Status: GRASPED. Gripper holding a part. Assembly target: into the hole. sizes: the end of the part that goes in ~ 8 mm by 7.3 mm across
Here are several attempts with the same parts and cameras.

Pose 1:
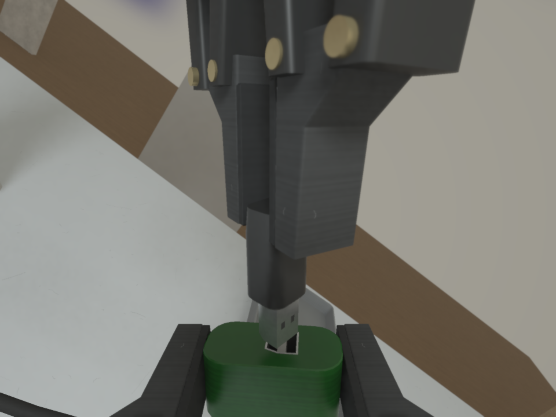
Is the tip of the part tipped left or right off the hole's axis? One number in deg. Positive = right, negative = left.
0
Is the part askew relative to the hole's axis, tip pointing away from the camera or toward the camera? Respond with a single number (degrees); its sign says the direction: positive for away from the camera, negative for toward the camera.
4
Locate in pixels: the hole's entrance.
(282, 341)

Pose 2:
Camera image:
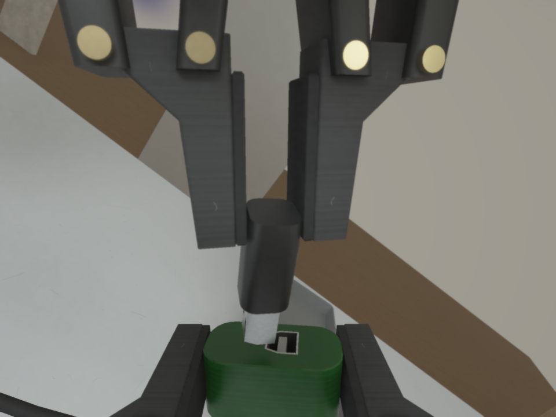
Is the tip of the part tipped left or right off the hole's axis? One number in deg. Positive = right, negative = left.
-6
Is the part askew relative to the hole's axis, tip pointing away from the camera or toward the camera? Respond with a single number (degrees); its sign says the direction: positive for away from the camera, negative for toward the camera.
12
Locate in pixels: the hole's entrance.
(282, 341)

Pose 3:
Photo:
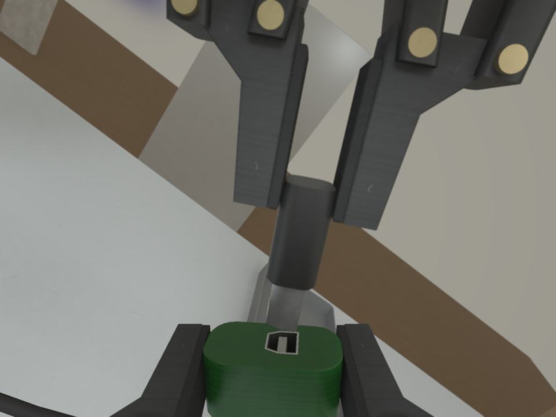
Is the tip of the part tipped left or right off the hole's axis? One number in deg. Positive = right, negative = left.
-10
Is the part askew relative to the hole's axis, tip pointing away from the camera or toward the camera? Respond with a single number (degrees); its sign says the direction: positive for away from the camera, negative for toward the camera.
1
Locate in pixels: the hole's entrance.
(282, 341)

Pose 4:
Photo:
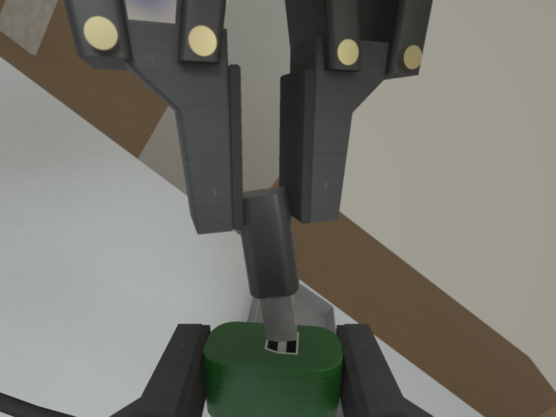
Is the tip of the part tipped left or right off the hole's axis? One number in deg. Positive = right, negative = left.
8
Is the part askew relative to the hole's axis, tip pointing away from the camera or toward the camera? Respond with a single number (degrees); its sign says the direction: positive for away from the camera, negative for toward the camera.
-5
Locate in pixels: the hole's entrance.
(282, 341)
